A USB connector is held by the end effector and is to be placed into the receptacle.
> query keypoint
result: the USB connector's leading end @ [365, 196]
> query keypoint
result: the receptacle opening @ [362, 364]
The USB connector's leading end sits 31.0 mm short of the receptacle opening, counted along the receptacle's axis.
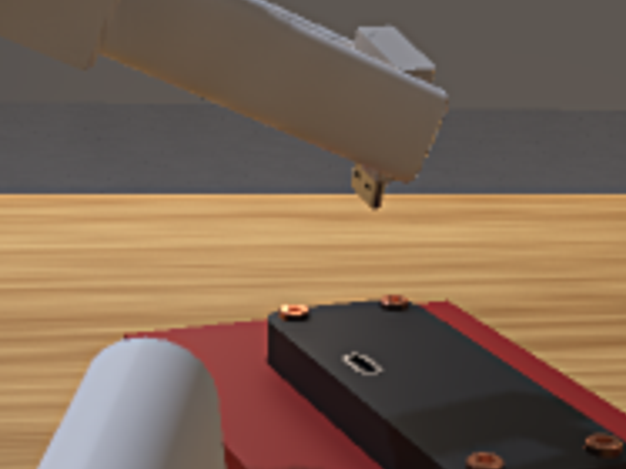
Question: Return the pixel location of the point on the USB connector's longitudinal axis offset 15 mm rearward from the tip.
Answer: [381, 117]

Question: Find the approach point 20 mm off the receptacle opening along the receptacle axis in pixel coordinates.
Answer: [365, 255]

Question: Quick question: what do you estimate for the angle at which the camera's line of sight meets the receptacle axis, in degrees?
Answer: 70.0

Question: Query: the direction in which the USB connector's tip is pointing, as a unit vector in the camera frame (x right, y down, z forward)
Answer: [-0.22, 0.77, 0.60]

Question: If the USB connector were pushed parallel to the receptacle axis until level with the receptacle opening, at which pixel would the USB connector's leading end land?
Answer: [360, 370]

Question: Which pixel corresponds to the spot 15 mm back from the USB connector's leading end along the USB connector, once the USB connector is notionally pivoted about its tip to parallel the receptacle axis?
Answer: [368, 107]

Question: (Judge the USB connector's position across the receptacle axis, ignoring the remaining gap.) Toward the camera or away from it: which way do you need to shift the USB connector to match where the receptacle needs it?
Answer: Away

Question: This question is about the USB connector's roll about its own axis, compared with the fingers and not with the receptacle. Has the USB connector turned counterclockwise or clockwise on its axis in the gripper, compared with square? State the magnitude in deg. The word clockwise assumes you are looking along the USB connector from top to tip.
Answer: Hard to tell from this view: probably between 9.0° clockwise and 23.0° counterclockwise. I'd look again from closer, or from another side.

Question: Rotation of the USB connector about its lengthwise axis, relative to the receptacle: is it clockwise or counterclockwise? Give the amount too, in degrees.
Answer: Unclear from this view: somewhere between 22.0° clockwise and 10.0° counterclockwise. I'd look again from closer, or from another side.

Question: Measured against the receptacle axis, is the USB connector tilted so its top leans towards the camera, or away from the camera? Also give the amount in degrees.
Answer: 16.2° towards

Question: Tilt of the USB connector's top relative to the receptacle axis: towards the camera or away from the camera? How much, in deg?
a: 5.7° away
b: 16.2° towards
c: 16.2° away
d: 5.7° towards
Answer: b

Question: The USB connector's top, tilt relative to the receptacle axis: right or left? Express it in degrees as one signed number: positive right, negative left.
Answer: +8.5

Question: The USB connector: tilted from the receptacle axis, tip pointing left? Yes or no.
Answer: Yes

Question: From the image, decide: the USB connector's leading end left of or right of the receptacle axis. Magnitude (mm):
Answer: 0.3 mm left

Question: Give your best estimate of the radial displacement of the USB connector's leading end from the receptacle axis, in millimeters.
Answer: 3.1
